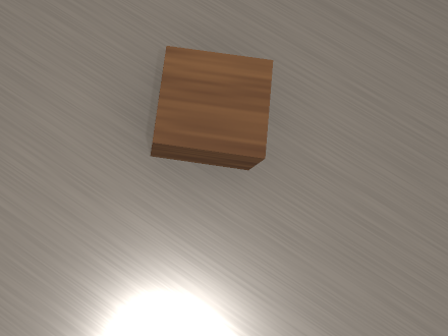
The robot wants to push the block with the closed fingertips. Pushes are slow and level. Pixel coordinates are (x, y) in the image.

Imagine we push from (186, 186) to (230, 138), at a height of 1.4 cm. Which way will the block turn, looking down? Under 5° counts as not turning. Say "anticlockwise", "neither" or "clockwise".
anticlockwise
